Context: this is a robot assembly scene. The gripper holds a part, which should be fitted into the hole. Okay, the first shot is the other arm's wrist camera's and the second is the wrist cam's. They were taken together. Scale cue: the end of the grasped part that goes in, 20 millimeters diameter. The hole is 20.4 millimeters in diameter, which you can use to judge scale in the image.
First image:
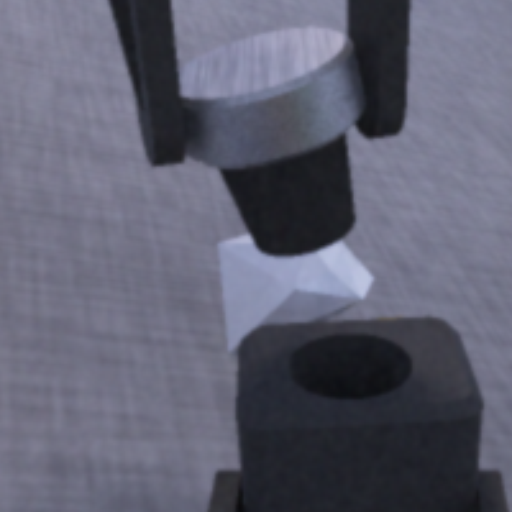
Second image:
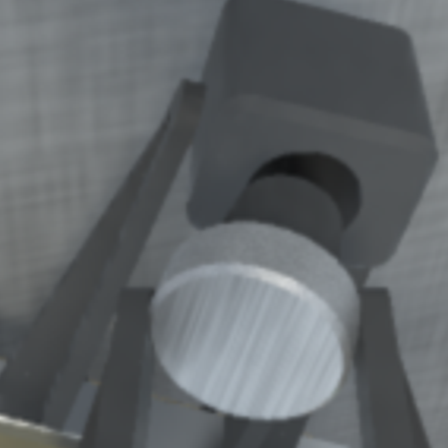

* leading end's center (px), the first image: x=304, y=229
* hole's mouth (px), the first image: x=350, y=364
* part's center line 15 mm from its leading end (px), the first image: x=280, y=143
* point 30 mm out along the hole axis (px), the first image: x=348, y=190
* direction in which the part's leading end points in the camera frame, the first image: [0.22, 0.79, 0.57]
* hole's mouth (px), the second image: x=303, y=198
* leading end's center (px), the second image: x=287, y=220
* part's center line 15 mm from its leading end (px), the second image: x=266, y=285
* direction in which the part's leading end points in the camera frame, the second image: [0.22, -0.55, 0.81]
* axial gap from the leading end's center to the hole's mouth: 19.7 mm
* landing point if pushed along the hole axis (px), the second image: x=285, y=144
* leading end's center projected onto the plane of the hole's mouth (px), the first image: x=309, y=335

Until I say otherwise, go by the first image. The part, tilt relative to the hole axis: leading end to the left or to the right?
right

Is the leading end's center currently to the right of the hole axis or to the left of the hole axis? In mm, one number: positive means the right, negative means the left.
-6.8

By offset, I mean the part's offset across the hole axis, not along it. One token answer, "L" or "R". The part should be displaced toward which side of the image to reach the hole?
R

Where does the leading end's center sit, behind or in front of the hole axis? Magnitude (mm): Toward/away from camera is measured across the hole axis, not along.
behind, 9.7 mm

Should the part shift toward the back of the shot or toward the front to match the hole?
Toward the front

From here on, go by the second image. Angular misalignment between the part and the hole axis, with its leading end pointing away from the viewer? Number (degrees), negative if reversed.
+1.0

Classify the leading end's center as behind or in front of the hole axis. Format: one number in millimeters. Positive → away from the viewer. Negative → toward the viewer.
-11.5

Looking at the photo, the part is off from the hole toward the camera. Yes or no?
Yes
